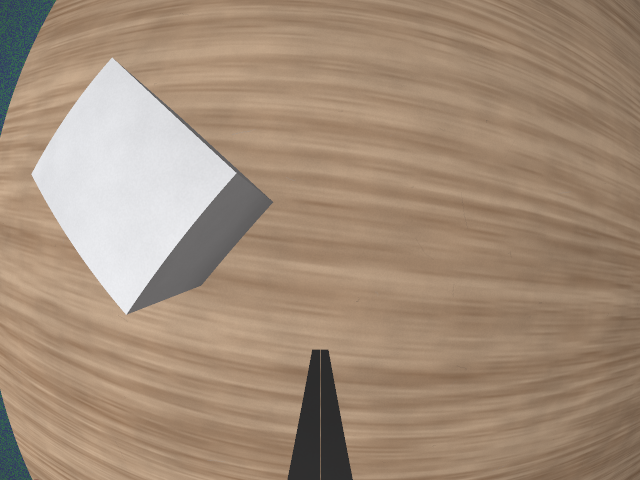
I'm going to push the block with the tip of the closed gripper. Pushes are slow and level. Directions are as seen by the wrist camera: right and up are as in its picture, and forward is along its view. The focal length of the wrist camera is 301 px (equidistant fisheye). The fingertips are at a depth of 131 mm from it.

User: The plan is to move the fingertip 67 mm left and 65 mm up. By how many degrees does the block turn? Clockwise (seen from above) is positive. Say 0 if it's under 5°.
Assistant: 0

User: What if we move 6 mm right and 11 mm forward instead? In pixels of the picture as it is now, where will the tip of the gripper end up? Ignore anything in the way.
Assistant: [332, 348]

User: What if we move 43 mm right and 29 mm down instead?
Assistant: [405, 404]

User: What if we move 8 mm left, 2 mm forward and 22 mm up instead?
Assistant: [302, 310]

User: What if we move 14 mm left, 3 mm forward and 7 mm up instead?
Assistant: [290, 340]
